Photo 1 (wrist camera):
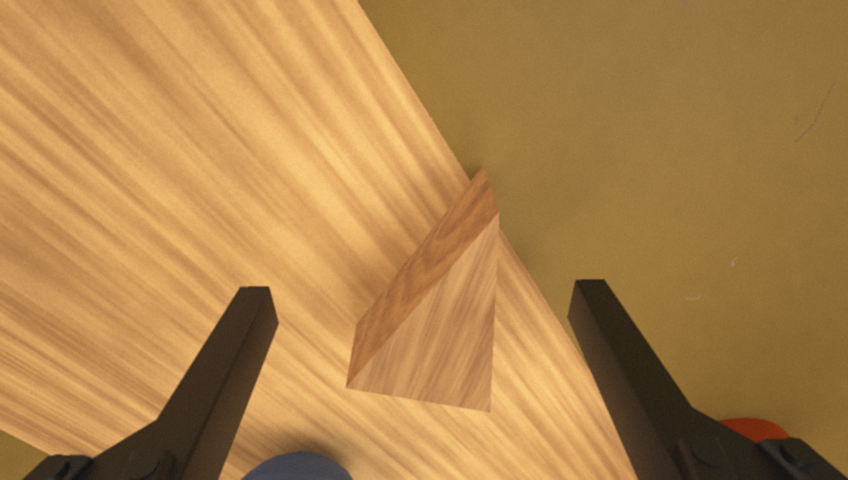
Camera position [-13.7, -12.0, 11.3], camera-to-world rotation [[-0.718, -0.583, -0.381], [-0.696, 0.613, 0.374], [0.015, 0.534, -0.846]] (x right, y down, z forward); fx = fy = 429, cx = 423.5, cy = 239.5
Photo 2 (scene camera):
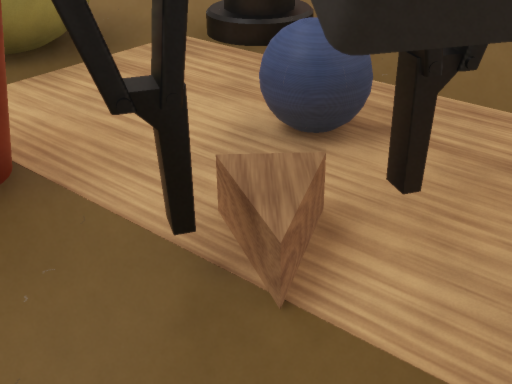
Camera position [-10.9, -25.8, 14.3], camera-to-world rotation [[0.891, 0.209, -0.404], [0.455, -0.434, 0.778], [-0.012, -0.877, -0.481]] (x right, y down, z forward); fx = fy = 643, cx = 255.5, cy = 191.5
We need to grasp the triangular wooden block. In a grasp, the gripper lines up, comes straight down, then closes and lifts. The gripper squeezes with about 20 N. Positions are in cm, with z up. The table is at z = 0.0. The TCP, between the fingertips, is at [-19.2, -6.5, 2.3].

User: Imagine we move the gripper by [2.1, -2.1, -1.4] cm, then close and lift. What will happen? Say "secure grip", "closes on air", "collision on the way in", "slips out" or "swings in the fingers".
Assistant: secure grip

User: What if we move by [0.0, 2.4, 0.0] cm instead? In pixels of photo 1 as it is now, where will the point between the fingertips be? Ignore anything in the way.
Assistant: [366, 348]

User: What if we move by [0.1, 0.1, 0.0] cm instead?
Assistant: [416, 303]
